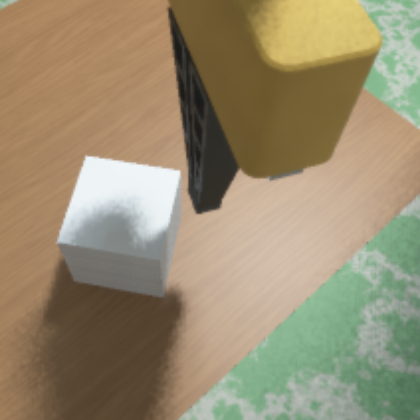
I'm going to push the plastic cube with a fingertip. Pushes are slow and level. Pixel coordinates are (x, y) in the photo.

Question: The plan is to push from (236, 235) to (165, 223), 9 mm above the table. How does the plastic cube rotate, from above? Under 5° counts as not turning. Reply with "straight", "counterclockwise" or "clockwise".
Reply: counterclockwise
